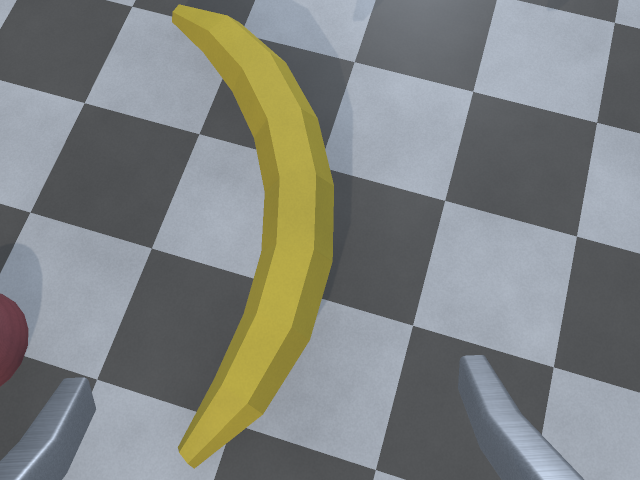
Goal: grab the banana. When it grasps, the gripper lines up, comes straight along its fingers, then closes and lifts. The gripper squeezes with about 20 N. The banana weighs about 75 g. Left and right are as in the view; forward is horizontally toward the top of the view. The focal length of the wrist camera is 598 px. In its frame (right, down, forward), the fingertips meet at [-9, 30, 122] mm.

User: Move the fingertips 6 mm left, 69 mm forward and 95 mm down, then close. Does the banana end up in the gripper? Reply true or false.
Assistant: true

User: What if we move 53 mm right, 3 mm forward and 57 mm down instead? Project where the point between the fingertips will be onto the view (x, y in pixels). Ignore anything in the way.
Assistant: [470, 394]

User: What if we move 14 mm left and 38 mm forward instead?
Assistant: [219, 211]

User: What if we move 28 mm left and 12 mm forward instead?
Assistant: [147, 324]

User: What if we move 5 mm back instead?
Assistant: [275, 408]

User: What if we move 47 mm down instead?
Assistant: [289, 400]

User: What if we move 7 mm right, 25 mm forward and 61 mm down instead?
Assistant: [316, 322]

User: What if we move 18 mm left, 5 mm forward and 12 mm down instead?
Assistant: [202, 368]
